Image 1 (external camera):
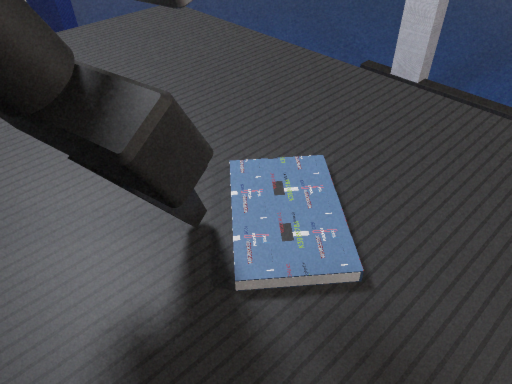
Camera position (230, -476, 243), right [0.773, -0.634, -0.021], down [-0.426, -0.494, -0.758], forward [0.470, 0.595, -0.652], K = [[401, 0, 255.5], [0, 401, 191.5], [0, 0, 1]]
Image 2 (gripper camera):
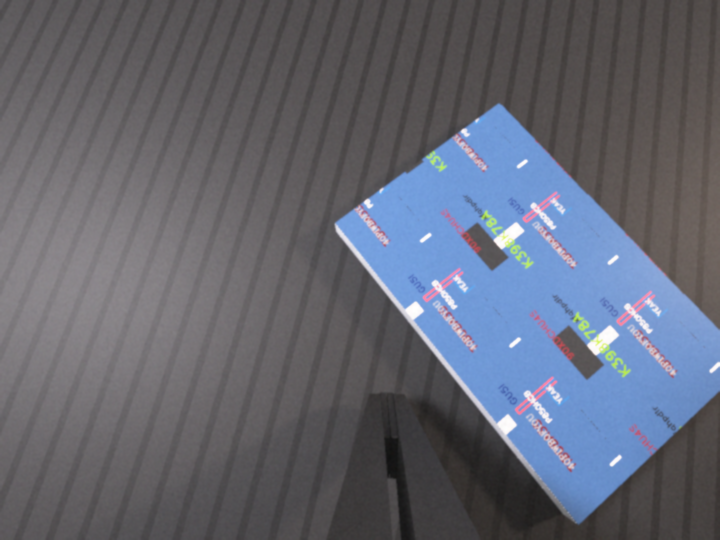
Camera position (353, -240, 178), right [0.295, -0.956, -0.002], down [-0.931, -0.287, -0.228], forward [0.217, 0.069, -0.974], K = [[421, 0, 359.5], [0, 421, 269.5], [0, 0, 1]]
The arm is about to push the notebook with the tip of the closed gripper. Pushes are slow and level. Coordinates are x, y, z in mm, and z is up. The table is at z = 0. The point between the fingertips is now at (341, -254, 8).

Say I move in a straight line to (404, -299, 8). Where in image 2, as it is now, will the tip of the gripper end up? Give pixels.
(534, 289)

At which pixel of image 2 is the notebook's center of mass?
(528, 292)

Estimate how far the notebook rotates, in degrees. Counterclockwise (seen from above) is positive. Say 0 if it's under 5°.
0

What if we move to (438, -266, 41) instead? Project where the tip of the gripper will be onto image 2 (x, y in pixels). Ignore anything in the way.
(502, 157)

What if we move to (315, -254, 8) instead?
(366, 480)
